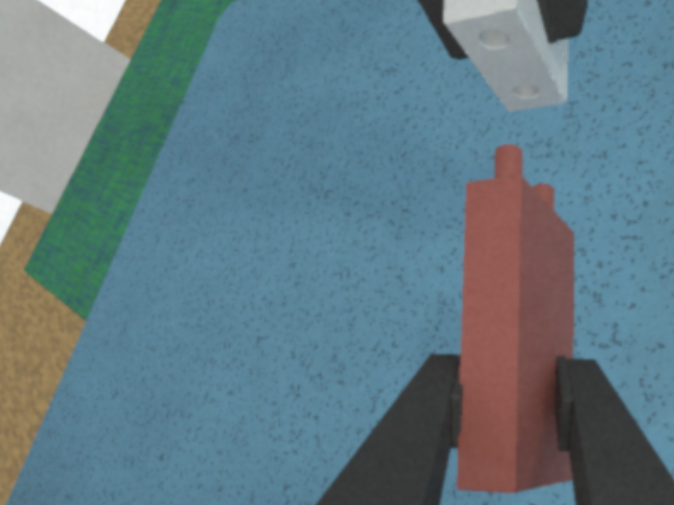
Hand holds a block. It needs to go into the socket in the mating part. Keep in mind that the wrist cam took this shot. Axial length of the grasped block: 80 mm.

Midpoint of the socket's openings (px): x=511, y=67
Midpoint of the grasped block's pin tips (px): x=526, y=170
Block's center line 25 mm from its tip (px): x=525, y=263
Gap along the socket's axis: 28 mm
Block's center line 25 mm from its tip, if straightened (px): x=523, y=263
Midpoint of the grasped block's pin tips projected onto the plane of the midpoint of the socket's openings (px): x=530, y=71
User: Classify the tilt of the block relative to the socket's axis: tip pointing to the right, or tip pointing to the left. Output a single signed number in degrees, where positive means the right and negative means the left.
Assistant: -0.8
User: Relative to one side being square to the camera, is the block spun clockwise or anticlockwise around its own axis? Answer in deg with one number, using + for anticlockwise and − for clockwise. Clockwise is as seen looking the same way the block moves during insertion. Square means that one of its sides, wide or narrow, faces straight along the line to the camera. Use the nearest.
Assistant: 21.6
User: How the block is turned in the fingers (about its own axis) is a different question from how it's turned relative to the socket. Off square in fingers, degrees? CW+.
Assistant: -22.7°
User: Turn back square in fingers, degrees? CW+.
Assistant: +22.7°
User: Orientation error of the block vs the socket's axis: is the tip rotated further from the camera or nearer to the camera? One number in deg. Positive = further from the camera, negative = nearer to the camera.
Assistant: 0.5
